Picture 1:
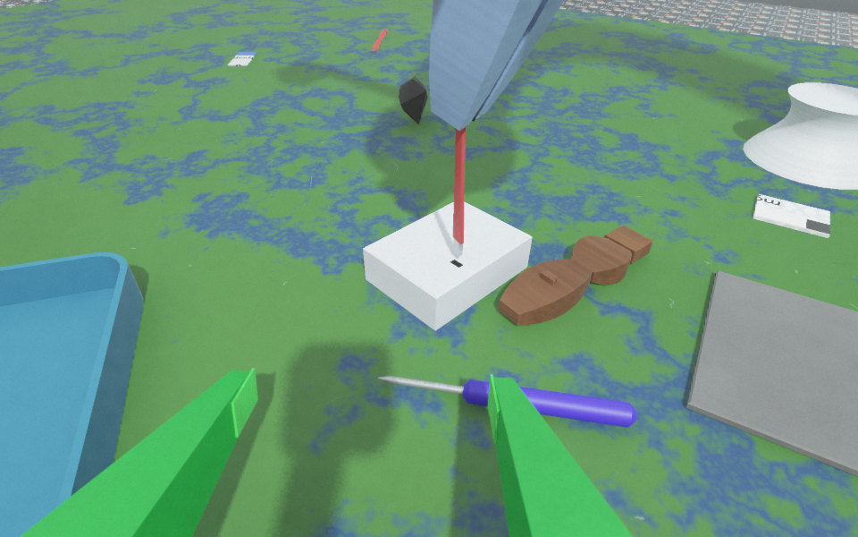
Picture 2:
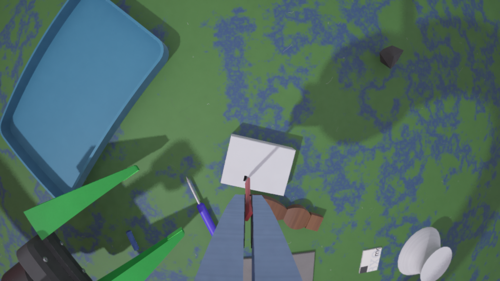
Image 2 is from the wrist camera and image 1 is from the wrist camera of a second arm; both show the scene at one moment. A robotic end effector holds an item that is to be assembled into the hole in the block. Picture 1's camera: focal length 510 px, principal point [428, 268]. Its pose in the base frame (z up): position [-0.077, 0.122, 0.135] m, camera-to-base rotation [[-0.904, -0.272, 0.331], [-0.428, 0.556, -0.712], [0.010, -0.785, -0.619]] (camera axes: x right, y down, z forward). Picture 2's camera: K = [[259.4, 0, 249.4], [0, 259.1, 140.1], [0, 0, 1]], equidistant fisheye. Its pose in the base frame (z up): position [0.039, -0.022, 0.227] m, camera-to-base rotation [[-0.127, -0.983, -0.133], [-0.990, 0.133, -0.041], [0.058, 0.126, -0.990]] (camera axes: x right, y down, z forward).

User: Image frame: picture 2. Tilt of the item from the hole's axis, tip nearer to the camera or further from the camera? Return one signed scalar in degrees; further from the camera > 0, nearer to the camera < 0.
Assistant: 1
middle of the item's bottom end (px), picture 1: [457, 252]
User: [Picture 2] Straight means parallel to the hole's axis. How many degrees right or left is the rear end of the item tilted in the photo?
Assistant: 2° left.
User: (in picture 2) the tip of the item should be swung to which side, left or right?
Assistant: left
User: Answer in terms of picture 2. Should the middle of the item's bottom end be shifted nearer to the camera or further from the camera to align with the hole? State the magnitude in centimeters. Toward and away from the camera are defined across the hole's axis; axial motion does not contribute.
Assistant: 0.0 cm
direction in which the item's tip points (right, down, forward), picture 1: [0.02, 0.77, 0.64]
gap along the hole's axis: 0.4 cm
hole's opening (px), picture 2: [245, 178]
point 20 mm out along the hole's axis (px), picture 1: [459, 219]
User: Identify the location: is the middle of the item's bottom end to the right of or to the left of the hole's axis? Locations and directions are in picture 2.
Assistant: right
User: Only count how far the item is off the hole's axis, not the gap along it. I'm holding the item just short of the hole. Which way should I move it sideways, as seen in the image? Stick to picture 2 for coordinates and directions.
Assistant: Left.
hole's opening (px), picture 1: [456, 263]
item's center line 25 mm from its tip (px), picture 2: [247, 187]
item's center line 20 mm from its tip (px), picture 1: [458, 208]
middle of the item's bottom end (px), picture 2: [247, 179]
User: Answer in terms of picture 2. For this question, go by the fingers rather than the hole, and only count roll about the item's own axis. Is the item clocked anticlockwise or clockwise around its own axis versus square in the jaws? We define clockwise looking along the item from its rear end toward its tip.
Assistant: clockwise
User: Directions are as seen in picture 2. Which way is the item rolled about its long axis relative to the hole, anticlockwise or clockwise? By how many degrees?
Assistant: Unclear from this view: somewhere between 23° clockwise and 10° anticlockwise. A closer look or another angle would help.
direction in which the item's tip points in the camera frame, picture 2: [-0.02, -0.12, 0.99]
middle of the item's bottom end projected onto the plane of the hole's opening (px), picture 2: [247, 177]
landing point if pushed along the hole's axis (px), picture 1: [457, 260]
